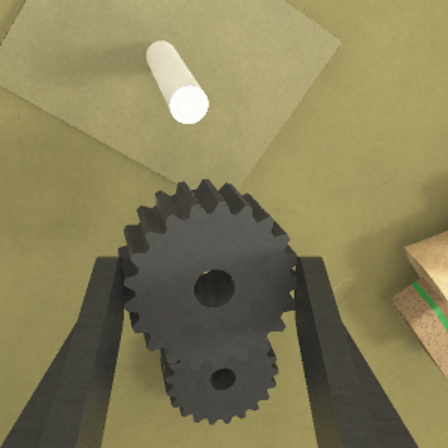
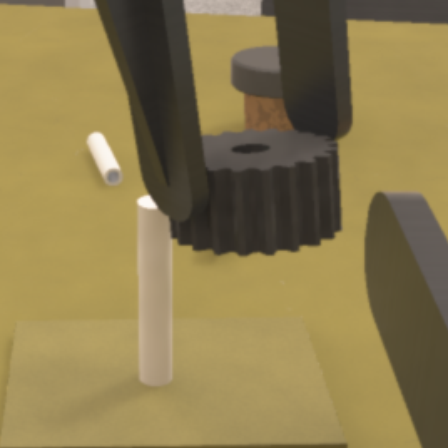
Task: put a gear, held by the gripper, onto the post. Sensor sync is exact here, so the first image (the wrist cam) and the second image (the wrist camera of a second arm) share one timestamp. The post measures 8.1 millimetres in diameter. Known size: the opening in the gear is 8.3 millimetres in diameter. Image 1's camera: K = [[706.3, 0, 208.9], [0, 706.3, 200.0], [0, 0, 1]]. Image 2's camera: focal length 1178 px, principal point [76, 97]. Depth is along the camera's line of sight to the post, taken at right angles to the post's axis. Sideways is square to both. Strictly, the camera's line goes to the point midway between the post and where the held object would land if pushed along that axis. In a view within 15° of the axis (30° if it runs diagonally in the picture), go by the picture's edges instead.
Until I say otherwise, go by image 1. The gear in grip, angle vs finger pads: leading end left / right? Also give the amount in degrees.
left, 11°
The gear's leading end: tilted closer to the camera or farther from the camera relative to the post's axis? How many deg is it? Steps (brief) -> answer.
If it were straight, the gear would be seen about 30° from end-on
It's seen about 23° from end-on
Its tail end leans 30 - 23 = 7° closer to the camera, so its leading end points farther from the camera
=> farther, 7°
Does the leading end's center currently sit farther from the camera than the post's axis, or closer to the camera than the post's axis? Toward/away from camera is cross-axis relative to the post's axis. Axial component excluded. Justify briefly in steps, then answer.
Image 1: leading end at [198, 257], post at [189, 105]
Image 2: leading end at [255, 228], post at [154, 201]
Let g be the gap along the axis, d the offset away from image 1's camera, and s the offset to the right in image 1
s ≈ -11.2 mm
In image 1 it looks 30.2 mm out along the axis: 0.32 g + 0.94 d + 0.11 s = 30.2
In image 2 it looks -5.6 mm out along the axis: 0.92 g - 0.2 d + 0.32 s = -5.6
Solving: g = 4.7 mm, d = 31.8 mm
=> farther
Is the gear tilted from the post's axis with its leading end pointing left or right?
left
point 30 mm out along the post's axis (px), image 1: [217, 154]
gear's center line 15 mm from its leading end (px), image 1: [212, 284]
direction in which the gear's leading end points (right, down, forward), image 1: [-0.19, -0.28, 0.94]
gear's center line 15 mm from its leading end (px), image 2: [250, 159]
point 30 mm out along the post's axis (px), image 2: [154, 79]
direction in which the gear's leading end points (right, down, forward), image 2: [0.09, 0.98, 0.19]
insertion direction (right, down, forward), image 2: [0.02, 0.95, 0.30]
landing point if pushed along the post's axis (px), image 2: [254, 249]
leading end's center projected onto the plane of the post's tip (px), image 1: [195, 247]
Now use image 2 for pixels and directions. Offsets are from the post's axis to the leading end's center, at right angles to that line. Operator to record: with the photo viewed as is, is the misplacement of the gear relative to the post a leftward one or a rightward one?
Rightward
